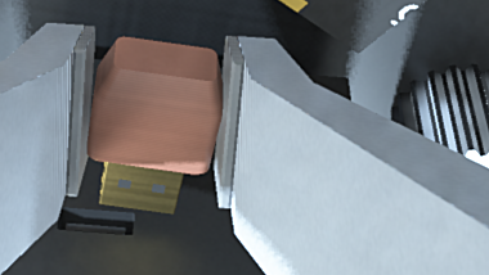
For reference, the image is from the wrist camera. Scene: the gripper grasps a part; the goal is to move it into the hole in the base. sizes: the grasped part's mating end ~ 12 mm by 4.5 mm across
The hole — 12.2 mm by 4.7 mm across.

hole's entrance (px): (96, 221)
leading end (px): (137, 199)
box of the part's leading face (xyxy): [98, 183, 175, 215]
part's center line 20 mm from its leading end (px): (155, 110)
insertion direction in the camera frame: [-0.02, 0.72, 0.69]
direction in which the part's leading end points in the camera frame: [-0.11, 0.71, 0.69]
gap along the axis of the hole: 4.3 mm
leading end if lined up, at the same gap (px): (96, 203)
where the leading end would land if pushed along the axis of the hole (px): (136, 216)

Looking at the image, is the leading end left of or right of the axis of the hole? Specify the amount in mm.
6.5 mm right

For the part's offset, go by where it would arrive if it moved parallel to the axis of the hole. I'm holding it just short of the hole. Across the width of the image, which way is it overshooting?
To the right.

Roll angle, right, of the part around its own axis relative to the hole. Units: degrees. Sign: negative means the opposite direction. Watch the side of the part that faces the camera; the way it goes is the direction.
0

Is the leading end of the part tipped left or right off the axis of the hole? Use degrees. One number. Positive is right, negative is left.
-5

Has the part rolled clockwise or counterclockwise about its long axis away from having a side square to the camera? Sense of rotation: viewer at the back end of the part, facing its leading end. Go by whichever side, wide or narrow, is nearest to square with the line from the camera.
counterclockwise

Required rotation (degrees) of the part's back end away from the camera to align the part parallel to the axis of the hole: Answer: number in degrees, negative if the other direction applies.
0

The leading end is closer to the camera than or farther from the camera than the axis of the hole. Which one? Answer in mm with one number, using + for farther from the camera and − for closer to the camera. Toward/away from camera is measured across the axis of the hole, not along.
1.4

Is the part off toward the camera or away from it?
away
